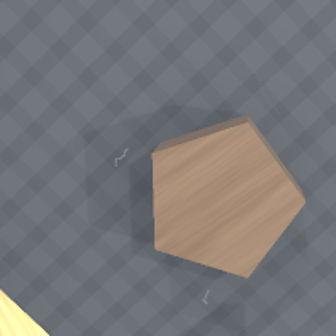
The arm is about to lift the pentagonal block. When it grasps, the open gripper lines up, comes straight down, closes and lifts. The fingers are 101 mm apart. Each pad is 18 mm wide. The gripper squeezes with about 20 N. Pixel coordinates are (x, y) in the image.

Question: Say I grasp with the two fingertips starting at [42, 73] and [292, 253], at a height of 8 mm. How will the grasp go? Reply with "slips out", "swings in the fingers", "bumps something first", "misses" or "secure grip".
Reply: secure grip
